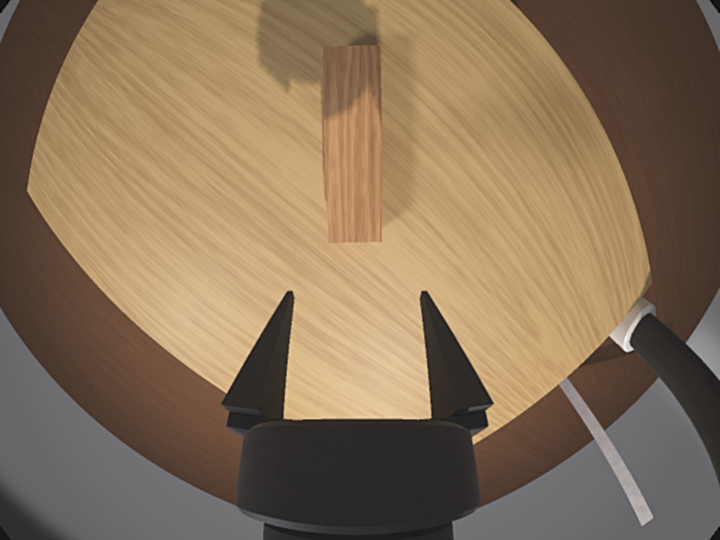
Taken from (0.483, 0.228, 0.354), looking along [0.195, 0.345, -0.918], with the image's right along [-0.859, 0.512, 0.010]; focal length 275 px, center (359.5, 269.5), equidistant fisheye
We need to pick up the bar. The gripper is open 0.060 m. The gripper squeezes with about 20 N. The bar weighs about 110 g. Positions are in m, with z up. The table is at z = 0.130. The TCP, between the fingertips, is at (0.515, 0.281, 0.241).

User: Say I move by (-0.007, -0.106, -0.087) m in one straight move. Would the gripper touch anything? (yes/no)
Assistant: yes

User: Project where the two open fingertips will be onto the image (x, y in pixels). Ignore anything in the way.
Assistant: (250, 119) and (330, 112)

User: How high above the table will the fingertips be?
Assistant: 0.024 m
